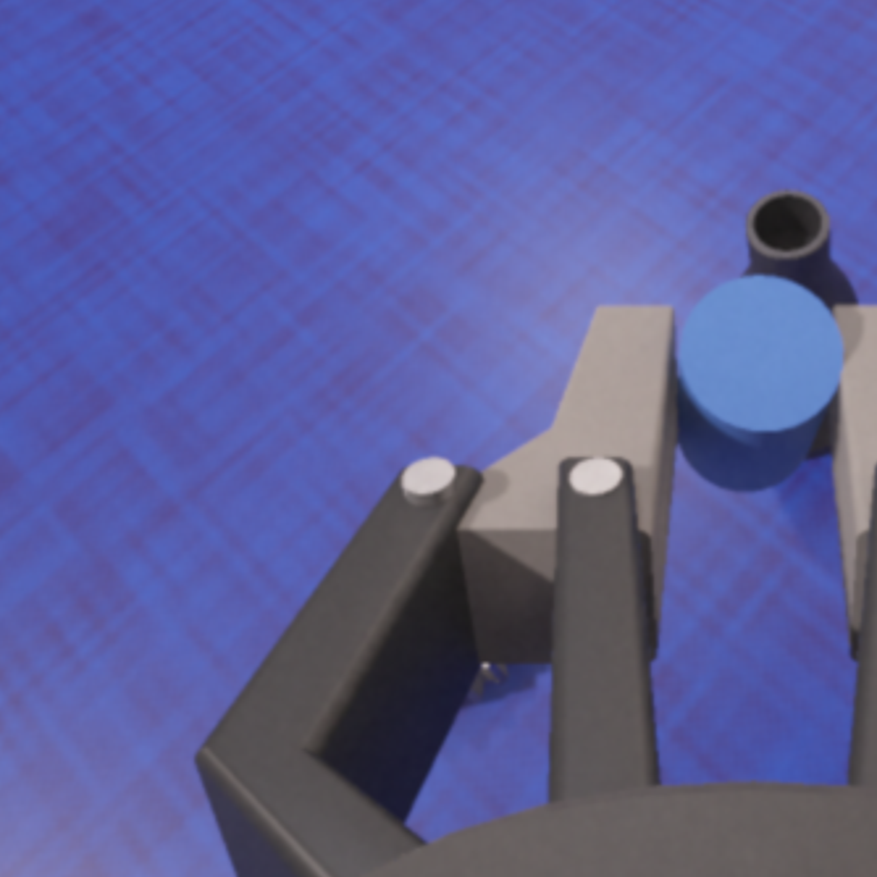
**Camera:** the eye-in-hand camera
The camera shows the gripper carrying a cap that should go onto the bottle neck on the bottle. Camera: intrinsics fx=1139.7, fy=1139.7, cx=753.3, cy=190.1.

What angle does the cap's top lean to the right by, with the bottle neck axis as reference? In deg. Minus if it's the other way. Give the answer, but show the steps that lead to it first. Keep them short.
Bottom at (744, 423)
20 mm back along its center line: (757, 369)
If it were straight, that would be at (731, 345)
The difference has a component of 24.2 px to the right
At about 8.93 px/mm, that's 24.2 / 8.93 = 2.7 mm
Its top leans asin(2.7 / 20) = 8° that way, so its bottom points to the left
Answer: 8
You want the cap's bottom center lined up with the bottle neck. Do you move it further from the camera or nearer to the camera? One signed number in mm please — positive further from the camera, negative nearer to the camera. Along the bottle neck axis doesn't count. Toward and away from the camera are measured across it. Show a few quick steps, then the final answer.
Bottom at (744, 423), bottle neck at (787, 222)
Gap along the axis ≈ 4.5 mm
Pushed straight on, it lands at (746, 438)
Its miss has a component of 209.7 px nearer to the camera
Scale that way ≈ 6.25 px/mm
Offset = 209.7 / 6.25 = 33.6 mm
Answer: 33.6
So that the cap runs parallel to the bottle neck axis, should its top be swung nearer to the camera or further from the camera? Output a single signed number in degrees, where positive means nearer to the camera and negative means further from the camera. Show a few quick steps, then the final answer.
If it were straight, the cap would be seen about 26° from end-on
It's seen about 18° from end-on
Its top leans 26 - 18 = 8° nearer to the camera, so its bottom points further from the camera
Answer: -8
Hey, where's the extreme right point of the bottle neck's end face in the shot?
(829, 218)
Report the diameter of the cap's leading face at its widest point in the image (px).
139
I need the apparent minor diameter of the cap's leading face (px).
134
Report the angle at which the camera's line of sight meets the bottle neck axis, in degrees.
35
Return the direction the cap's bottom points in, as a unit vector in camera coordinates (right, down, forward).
[-0.08, 0.48, 0.87]
